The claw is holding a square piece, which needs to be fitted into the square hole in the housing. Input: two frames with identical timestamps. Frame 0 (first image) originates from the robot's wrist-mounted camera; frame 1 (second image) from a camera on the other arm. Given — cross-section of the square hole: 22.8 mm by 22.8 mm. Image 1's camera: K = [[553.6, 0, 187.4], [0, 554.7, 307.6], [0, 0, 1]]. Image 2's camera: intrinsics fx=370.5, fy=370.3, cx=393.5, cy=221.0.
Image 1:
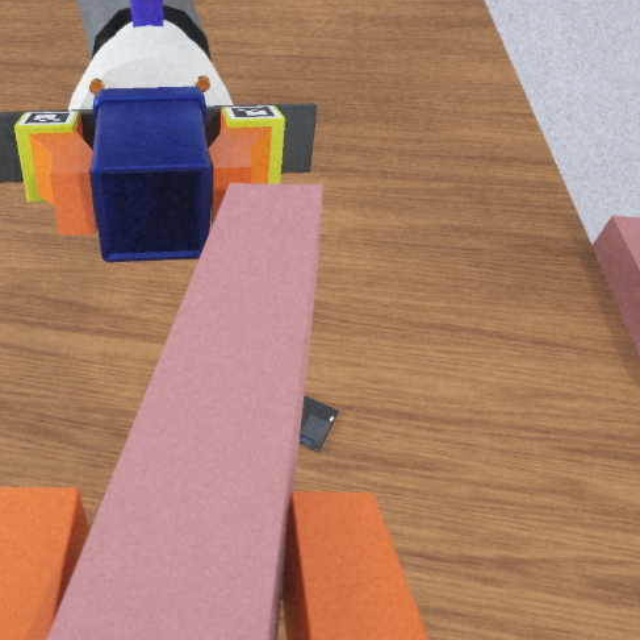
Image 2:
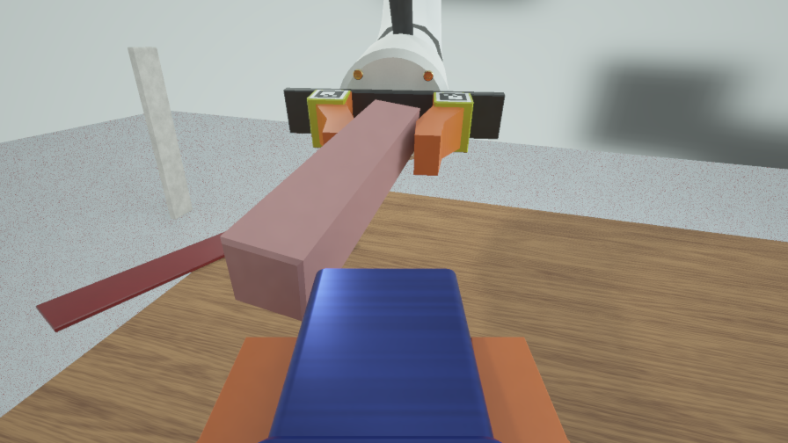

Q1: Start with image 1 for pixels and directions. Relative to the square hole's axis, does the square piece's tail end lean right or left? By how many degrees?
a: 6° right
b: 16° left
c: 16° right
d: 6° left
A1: b
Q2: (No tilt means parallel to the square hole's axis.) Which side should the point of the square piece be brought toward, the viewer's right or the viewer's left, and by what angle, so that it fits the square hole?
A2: The viewer's left, 16°
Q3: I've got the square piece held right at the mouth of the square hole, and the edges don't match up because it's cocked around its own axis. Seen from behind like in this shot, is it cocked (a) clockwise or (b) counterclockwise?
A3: b
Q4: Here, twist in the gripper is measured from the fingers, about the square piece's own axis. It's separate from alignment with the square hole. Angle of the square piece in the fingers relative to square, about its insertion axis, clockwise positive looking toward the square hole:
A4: -5°
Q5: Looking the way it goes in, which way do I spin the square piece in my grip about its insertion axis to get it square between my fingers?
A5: Clockwise
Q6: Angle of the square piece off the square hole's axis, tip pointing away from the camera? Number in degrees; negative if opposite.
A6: 8
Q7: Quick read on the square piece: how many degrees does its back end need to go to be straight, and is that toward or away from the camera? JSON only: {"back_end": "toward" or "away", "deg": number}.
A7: {"back_end": "away", "deg": 8}
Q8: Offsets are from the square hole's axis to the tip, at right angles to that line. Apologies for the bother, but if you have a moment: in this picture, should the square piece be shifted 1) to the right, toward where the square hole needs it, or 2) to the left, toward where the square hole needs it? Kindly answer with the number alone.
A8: 2
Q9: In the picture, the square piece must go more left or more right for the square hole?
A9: More left
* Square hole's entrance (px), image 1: (153, 217)
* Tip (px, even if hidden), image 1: (275, 222)
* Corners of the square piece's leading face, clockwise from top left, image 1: (235, 185), (318, 186), (314, 257), (238, 253)
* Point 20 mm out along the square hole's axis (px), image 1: (154, 272)
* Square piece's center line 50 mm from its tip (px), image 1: (238, 379)
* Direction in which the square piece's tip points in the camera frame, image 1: [0.24, -0.62, 0.75]
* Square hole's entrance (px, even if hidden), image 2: (386, 319)
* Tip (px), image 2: (263, 284)
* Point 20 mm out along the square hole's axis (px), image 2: (387, 263)
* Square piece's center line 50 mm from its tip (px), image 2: (349, 181)
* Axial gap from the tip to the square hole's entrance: 7.9 mm
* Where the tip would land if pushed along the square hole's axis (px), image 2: (252, 308)
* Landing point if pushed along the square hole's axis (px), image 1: (270, 202)
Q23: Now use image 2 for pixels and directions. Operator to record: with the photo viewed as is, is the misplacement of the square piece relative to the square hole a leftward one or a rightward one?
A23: Leftward
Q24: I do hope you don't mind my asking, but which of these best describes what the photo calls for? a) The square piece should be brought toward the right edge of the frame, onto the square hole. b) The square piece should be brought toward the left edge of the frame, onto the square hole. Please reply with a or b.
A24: a
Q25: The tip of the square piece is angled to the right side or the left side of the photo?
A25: It is angled to the left side.
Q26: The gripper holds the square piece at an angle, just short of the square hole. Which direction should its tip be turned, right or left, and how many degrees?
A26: Right, 15 degrees
